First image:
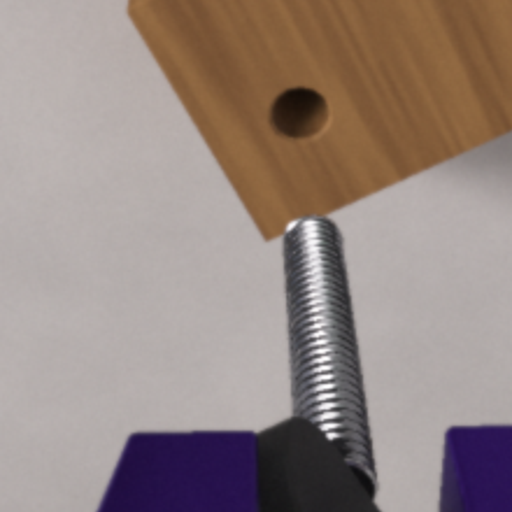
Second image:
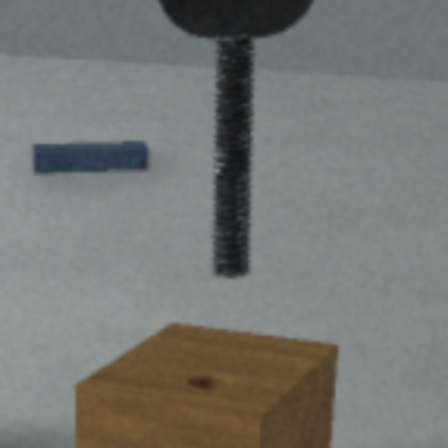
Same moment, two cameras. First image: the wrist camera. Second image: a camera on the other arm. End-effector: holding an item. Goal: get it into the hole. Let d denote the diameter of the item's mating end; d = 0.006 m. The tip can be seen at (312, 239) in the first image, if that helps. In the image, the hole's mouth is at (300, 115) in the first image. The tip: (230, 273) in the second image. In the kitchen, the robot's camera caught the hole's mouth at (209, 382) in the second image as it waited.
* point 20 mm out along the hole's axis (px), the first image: (313, 210)
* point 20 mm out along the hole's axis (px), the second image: (213, 259)
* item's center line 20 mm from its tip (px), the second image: (233, 137)
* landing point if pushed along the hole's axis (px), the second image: (226, 388)
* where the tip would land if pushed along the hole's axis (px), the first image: (300, 147)

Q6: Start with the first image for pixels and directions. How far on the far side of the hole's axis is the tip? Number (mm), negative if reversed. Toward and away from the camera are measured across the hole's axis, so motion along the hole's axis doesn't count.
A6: 4.0

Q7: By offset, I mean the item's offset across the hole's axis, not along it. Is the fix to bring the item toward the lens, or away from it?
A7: Toward the lens, 4.0 mm.
